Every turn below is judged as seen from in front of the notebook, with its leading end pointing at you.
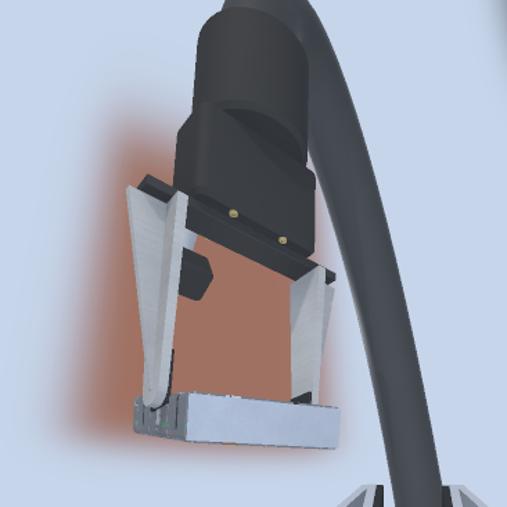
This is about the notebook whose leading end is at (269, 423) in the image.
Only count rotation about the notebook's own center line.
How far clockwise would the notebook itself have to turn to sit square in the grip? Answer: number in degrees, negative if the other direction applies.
7.8
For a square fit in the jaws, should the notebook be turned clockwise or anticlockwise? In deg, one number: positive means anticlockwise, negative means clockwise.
-7.8
